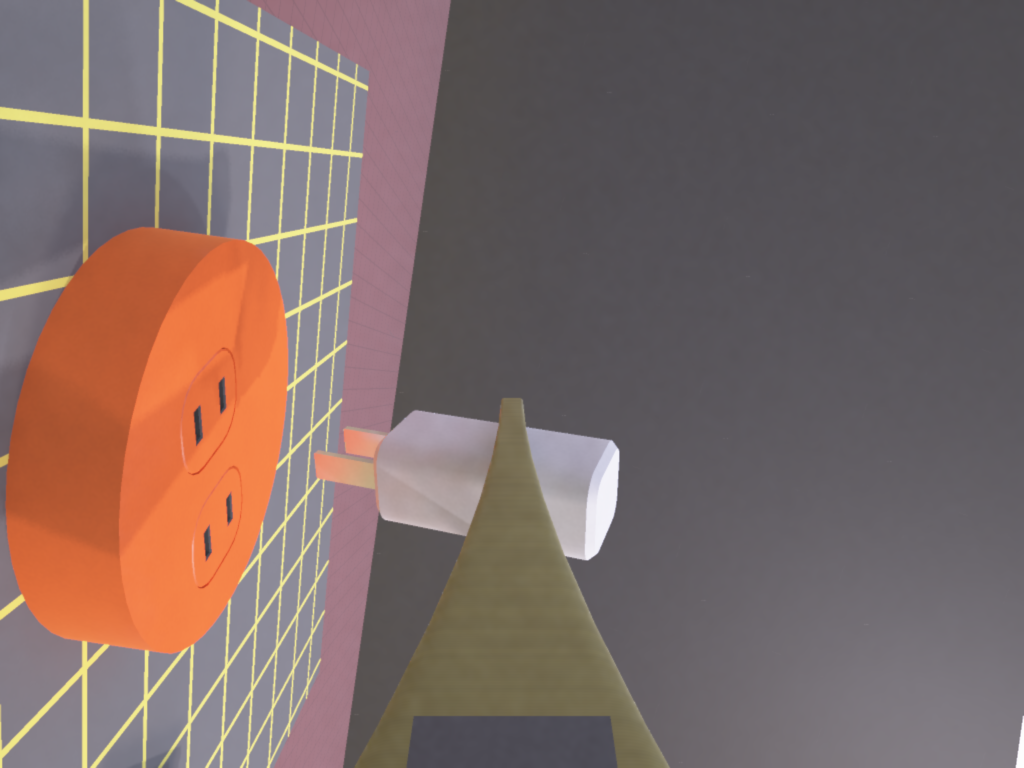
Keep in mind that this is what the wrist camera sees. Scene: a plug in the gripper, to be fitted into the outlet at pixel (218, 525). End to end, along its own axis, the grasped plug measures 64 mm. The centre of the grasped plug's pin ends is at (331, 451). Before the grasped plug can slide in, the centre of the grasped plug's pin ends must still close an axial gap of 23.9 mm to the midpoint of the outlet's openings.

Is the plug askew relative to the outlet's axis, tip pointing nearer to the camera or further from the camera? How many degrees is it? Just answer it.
further, 17°
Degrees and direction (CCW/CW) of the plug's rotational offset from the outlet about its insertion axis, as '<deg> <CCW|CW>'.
4 CW
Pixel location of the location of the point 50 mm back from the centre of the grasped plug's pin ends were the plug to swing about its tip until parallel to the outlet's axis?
(548, 482)
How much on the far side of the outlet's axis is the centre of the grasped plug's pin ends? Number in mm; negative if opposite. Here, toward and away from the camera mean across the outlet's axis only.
-6
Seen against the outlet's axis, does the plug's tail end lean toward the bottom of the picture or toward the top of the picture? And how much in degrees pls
down, 3°
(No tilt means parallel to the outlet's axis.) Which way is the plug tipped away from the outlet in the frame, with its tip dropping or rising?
rising
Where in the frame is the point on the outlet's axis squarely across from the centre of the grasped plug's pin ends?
(321, 540)
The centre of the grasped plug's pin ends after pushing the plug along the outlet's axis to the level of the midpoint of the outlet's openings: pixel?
(227, 436)
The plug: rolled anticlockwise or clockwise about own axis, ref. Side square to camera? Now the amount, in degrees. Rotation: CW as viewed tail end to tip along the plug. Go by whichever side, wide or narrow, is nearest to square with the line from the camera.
anticlockwise, 32°
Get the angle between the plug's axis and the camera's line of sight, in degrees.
61°
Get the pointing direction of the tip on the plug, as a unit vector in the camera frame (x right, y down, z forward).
[-0.94, -0.13, 0.30]
